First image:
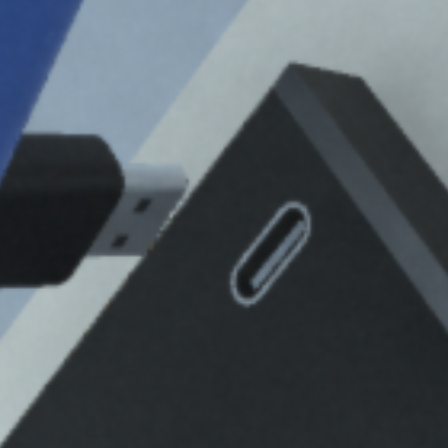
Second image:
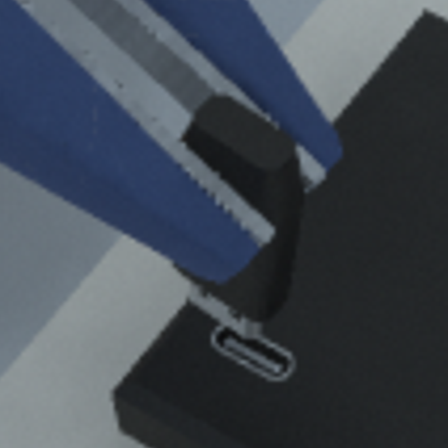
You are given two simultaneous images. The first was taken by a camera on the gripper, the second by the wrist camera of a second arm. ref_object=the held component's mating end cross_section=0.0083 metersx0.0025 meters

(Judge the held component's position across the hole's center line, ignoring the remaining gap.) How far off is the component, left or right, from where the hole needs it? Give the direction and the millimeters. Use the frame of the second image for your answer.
2.1 mm left

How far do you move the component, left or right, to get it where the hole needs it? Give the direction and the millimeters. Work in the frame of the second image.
2.1 mm right

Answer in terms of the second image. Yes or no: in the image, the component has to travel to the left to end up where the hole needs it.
No

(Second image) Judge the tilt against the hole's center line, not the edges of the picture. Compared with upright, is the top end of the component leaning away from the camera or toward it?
toward

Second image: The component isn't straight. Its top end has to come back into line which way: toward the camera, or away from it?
away

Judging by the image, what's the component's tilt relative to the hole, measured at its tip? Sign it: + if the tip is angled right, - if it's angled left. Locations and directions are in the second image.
-6°

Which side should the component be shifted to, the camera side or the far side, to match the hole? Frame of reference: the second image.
The far side, 1.2 mm.

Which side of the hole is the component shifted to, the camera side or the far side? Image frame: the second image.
The camera side, 1.2 mm.

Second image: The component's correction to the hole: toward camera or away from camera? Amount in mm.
Away from camera, 1.2 mm.
